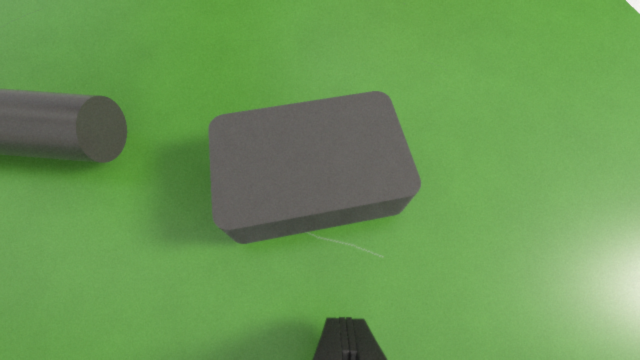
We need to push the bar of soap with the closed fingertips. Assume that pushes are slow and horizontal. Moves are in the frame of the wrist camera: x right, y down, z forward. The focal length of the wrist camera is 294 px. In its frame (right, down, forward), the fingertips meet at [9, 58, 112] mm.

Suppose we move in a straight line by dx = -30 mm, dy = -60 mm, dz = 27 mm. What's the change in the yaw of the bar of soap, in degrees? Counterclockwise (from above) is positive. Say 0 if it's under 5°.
-31

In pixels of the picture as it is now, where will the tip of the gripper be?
[275, 174]

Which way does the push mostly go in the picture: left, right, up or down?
up

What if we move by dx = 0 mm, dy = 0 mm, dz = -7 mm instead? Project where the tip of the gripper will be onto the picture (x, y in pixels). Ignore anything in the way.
[346, 341]
